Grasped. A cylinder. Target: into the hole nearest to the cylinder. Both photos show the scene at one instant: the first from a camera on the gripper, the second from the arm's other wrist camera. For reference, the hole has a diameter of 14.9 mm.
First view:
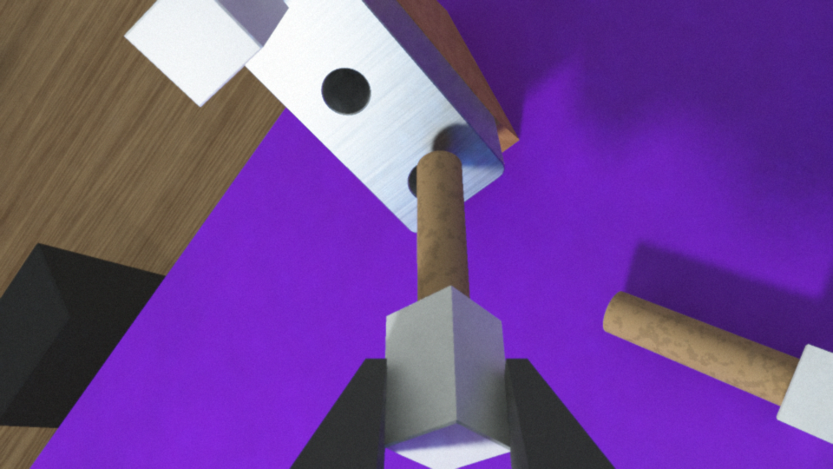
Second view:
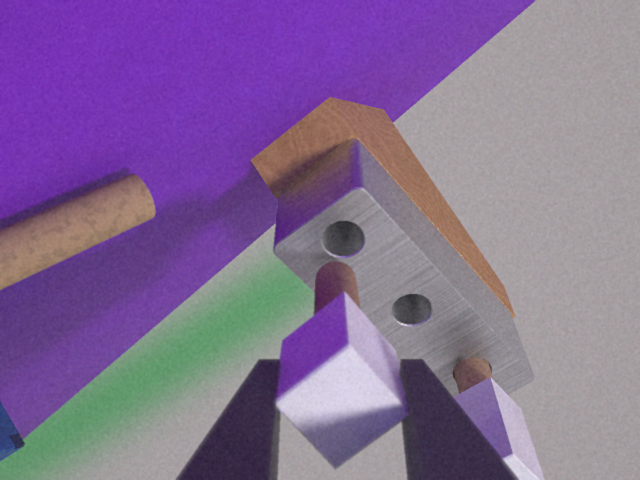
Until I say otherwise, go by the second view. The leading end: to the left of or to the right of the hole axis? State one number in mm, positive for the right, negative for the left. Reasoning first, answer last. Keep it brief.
Leading end at (335, 280), hole at (343, 239)
Gap along the axis ≈ 10.1 mm
Pushed straight in, it lands at (335, 264)
Its miss has a component of 9.1 px to the left
Scale that way ≈ 2.8 px/mm
Offset = 9.1 / 2.8 = 3.2 mm
Answer: -3.2
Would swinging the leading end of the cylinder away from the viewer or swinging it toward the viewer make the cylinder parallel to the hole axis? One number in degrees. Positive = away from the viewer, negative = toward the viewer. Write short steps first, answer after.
If it were straight, the cylinder would be seen about 36° from end-on
It's seen about 18° from end-on
Its tail end leans 36 - 18 = 18° toward the viewer, so its leading end points away from the viewer
Answer: -18
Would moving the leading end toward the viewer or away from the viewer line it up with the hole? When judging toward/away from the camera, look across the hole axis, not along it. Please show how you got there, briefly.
The second view: leading end at (335, 280), hole at (343, 239)
The first view: leading end at (439, 167), hole at (430, 181)
Let g be the gap along the axis, d the offset away from the second view's camera, and s the offset to the right in the second view
s ≈ -3.2 mm
In the second view it looks 14.2 mm out along the axis: 0.54 g + 0.84 d + 0.01 s = 14.2
In the first view it looks -4.6 mm out along the axis: 0.47 g - 0.88 d + 0.03 s = -4.6
Solving: g = 10.0 mm, d = 10.5 mm
Answer: toward
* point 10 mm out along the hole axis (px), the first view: (430, 196)
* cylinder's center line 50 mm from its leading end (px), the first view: (443, 298)
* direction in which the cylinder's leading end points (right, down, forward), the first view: [-0.01, -0.78, 0.63]
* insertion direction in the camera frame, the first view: [0.00, -0.54, 0.84]
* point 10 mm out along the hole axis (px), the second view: (343, 255)
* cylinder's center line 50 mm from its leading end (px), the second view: (338, 335)
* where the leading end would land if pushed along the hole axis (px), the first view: (438, 153)
